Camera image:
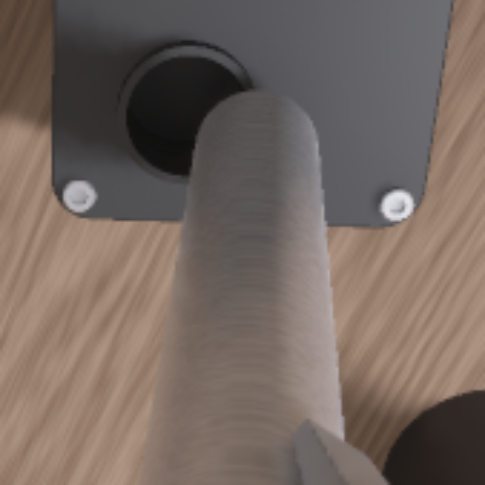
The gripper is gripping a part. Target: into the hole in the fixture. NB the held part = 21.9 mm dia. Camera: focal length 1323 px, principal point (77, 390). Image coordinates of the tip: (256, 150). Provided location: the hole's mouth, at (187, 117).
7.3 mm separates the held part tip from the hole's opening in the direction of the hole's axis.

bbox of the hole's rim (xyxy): [126, 55, 249, 175]
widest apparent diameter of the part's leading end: 123 px
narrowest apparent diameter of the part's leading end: 116 px
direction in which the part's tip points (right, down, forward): [0.13, -0.47, 0.87]
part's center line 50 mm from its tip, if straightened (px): (286, 256)
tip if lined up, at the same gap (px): (189, 128)
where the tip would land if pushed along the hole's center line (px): (252, 138)
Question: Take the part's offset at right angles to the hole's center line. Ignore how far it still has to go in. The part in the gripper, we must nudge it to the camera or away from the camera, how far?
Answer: To the camera, 7 mm.
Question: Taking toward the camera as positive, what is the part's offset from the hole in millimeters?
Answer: -7 mm
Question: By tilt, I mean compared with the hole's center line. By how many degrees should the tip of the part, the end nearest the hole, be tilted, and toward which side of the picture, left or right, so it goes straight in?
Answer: 6° to the left
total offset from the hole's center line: 13 mm
